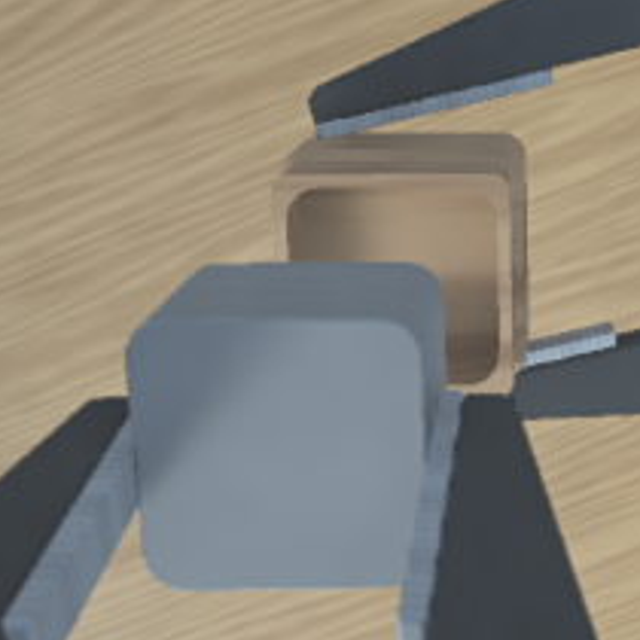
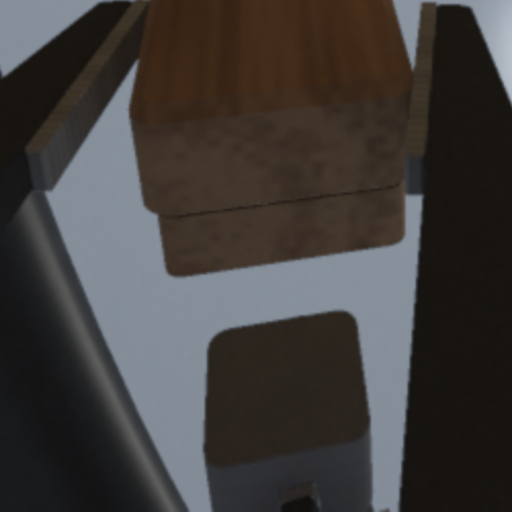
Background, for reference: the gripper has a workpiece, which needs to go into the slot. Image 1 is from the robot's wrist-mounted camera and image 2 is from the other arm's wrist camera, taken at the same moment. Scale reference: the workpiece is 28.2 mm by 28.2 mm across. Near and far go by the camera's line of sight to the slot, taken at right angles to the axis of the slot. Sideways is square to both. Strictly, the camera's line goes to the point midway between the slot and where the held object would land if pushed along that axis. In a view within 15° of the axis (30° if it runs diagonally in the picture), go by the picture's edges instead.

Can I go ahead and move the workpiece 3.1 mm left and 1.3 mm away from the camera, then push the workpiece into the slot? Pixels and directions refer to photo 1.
No. That move goes the wrong way. Shift the workpiece 3.1 mm right and 1.3 mm away from the camera. Then slide it straight in.
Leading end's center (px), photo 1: [319, 384]
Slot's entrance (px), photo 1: [394, 288]
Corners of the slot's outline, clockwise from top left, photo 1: [283, 188], [496, 186], [500, 385], [296, 388]
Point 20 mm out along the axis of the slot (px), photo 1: [375, 331]
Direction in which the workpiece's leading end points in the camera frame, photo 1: [-0.03, -0.25, 0.97]
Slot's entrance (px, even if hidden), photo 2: [284, 180]
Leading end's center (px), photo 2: [285, 380]
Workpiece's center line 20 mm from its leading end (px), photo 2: [292, 454]
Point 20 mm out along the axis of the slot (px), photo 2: [292, 274]
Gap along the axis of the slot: 47.3 mm
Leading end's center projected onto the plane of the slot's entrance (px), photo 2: [267, 173]
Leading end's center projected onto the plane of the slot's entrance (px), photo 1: [378, 271]

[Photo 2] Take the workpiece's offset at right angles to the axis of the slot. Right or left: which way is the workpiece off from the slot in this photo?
It's off to the left.
